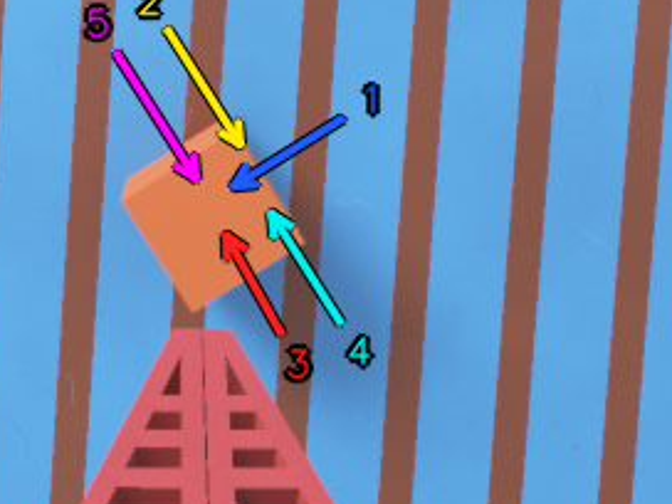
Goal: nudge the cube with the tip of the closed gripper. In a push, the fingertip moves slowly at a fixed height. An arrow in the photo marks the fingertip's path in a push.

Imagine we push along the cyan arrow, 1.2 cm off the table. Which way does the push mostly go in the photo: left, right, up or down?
up

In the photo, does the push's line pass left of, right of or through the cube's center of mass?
Right of it

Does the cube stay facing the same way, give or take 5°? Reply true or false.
false
